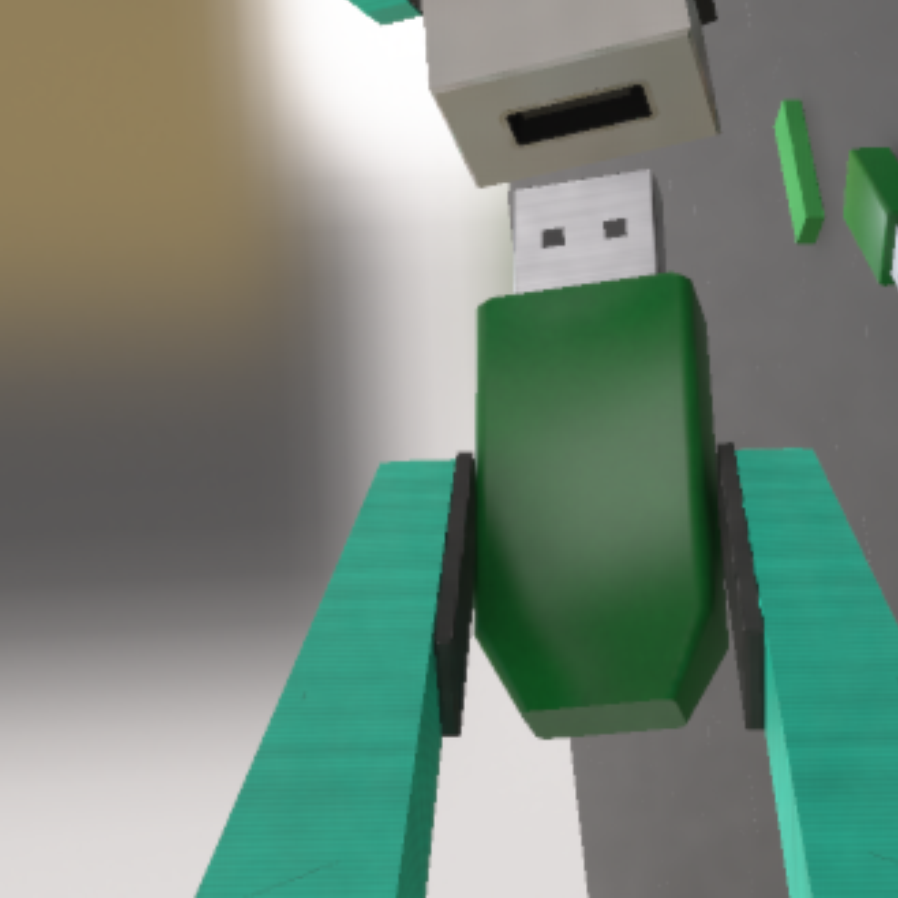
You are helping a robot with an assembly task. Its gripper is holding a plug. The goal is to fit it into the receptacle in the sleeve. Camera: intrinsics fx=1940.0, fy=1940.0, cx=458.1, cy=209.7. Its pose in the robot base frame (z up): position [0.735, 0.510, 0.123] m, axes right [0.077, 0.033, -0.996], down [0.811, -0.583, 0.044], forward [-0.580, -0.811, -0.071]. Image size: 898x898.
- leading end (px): (588, 192)
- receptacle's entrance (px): (578, 115)
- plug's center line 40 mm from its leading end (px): (601, 635)
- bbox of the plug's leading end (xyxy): [513, 166, 663, 217]
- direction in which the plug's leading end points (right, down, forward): [0.01, -0.82, 0.58]
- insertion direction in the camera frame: [-0.07, -0.81, 0.58]
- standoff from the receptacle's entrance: 8.3 mm
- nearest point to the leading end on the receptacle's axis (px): (589, 191)
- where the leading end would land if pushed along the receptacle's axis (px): (578, 116)

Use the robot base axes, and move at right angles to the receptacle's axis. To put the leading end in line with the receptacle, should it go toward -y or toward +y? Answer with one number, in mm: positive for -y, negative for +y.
-0.1

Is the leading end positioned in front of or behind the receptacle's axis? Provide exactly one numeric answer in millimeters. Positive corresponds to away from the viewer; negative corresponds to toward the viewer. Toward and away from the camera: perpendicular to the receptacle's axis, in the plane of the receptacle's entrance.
+0.1

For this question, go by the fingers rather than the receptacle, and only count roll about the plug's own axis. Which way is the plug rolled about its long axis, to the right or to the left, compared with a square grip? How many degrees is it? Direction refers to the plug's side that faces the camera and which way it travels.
left, 11°

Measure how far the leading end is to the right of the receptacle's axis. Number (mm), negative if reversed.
-0.1

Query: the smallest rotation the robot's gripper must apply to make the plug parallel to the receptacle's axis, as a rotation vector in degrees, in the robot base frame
[0, 5, 1]

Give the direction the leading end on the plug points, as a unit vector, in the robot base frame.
[-1.00, 0.01, -0.09]

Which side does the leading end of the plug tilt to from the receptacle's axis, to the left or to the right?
right

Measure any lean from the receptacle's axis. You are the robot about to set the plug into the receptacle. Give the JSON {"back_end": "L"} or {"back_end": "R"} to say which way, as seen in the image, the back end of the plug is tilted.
{"back_end": "L"}

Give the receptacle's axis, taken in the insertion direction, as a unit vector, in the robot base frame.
[-1.00, 0.00, -0.01]

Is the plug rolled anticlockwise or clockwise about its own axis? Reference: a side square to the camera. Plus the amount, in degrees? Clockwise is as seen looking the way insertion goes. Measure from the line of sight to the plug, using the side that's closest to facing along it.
anticlockwise, 12°
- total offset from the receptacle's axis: 0.1 mm
